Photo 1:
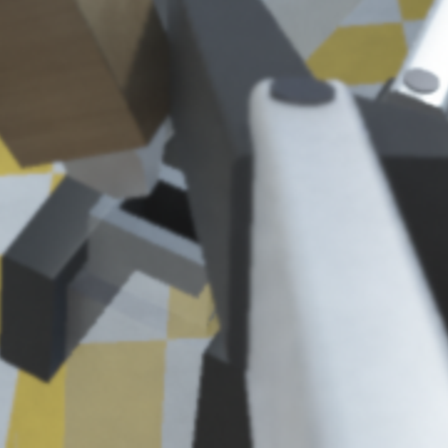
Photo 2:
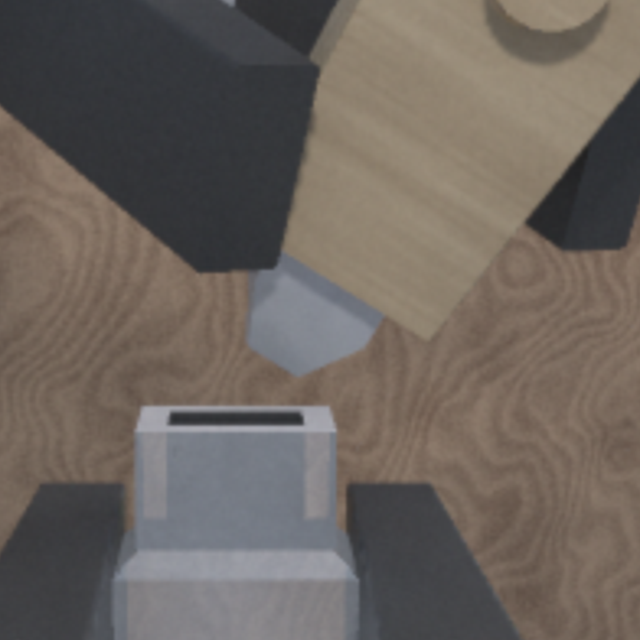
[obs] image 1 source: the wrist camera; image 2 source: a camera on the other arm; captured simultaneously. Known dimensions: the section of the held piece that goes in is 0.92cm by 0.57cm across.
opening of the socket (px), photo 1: [172, 208]
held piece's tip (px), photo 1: [137, 189]
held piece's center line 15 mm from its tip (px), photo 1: [68, 62]
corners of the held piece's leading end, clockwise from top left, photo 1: [125, 183], [158, 178], [148, 194], [115, 199]
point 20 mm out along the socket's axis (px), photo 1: [182, 53]
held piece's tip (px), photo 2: [272, 359]
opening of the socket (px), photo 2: [235, 418]
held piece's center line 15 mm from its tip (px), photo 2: [384, 184]
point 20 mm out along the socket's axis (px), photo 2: [235, 136]
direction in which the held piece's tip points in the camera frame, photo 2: [-0.54, 0.84, 0.07]
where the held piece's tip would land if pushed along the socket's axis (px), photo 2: [272, 411]
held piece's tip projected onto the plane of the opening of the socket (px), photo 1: [135, 217]

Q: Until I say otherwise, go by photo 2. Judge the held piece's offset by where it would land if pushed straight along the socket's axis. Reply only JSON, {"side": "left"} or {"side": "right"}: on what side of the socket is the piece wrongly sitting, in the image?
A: {"side": "right"}

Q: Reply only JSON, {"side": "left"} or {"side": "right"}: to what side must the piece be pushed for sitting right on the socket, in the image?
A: {"side": "left"}

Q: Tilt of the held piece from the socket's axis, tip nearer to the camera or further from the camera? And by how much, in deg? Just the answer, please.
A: nearer, 1°

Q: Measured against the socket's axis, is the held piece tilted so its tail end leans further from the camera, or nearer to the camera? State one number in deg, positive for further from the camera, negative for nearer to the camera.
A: +1

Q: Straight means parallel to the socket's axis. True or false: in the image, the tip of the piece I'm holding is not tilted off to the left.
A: False

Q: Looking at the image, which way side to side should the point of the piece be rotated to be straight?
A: Right

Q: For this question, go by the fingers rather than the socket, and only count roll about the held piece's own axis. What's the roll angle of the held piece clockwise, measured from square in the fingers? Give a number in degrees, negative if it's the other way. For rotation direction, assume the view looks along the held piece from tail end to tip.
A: +31

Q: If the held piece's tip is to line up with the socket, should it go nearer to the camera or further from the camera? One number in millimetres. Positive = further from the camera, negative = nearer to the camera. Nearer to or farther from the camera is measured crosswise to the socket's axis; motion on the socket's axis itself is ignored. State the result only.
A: -3.1

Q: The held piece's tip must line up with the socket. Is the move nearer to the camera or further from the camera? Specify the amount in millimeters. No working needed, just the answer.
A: nearer, 3.1 mm
